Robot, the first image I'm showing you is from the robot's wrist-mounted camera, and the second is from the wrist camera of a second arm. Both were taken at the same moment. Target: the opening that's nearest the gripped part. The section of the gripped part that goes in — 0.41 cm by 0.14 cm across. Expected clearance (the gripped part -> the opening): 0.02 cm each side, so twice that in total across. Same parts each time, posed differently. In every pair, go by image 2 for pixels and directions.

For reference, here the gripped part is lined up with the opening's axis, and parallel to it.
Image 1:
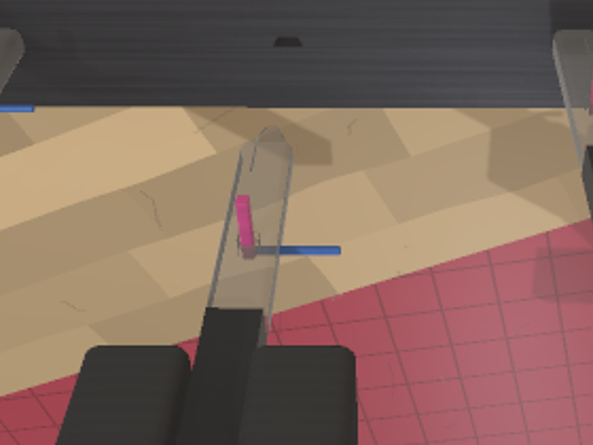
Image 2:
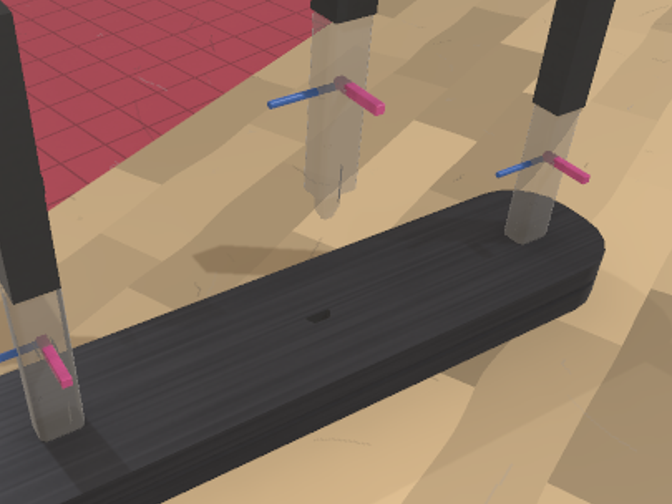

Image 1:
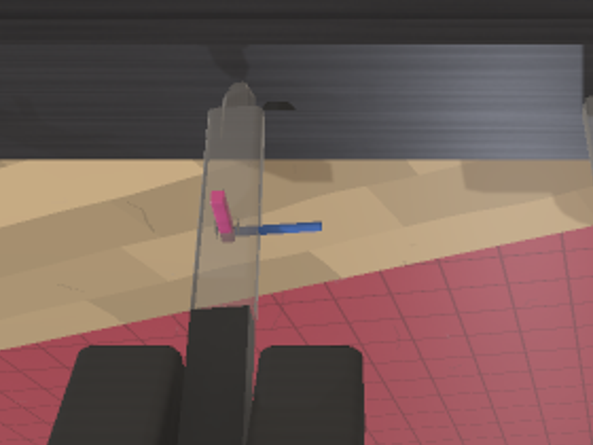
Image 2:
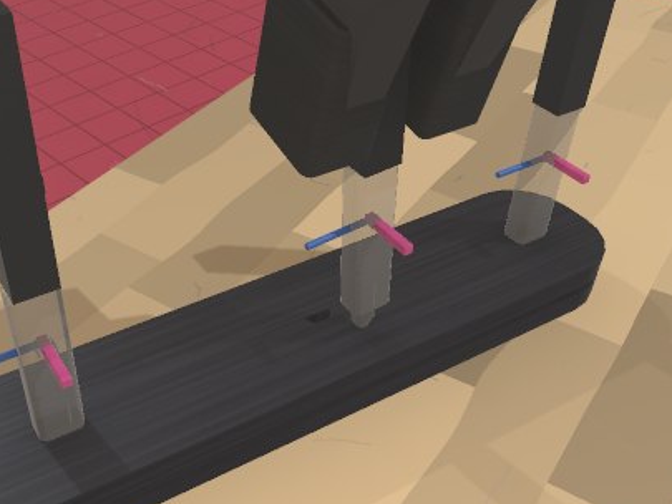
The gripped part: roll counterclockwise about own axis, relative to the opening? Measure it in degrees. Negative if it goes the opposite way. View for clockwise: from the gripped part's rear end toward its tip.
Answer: 0

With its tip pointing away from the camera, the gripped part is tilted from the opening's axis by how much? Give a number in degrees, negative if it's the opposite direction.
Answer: 3

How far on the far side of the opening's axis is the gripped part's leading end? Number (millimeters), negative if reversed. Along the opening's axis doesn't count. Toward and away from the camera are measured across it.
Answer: -1.5

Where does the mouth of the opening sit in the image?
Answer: (319, 316)

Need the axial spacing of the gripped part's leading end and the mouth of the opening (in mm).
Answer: 0.5 mm
